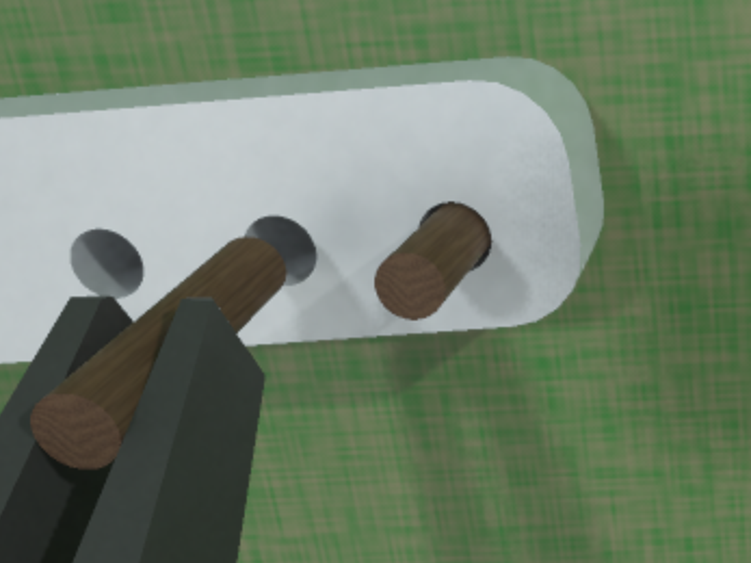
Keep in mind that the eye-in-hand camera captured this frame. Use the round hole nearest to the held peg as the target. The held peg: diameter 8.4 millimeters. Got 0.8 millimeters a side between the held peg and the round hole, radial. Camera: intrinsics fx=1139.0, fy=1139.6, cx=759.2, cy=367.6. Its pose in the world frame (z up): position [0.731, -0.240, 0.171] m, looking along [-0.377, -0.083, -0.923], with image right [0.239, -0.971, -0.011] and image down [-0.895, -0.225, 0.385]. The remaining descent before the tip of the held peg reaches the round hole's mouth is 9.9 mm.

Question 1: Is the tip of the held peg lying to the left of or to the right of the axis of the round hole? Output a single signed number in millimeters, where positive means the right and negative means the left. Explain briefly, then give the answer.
Tip at (253, 267), round hole at (279, 251)
Gap along the axis ≈ 9.9 mm
Pushed straight in, it lands at (284, 245)
Its miss has a component of 5.2 px to the right
Scale that way ≈ 7.36 px/mm
Offset = 5.2 / 7.36 = 0.7 mm
Final answer: 0.7
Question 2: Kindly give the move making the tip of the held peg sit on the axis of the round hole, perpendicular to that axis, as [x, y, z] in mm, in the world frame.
[-1.0, 0.5, 0.0]
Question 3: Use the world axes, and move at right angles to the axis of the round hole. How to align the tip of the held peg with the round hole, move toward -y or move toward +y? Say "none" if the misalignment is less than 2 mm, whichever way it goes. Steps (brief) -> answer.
Move to the right ≈ -0.7 mm, along [0.24, -0.97, 0.00]
Move toward the bottom of the picture ≈ 0.9 mm, along [-0.97, -0.24, 0.00]
y: -0.7 × -0.97 + 0.9 × -0.24 = 0.5 mm
Final answer: none
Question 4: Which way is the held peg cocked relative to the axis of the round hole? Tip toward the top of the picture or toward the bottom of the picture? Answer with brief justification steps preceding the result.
Tip at (253, 267)
30 mm back along its center line: (134, 377)
If it were straight, that would be at (130, 356)
The difference has a component of 22.5 px toward the bottom of the picture
At about 9.17 px/mm, that's 22.5 / 9.17 = 2.5 mm
Its tail end leans asin(2.5 / 30) = 5° that way, so its tip points toward the top of the picture
Final answer: up
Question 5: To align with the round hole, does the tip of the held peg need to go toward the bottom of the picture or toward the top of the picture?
down
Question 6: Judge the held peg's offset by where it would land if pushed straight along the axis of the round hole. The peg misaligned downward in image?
No
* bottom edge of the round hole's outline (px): (285, 285)
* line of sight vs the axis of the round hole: 29°
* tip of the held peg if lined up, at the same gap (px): (248, 273)
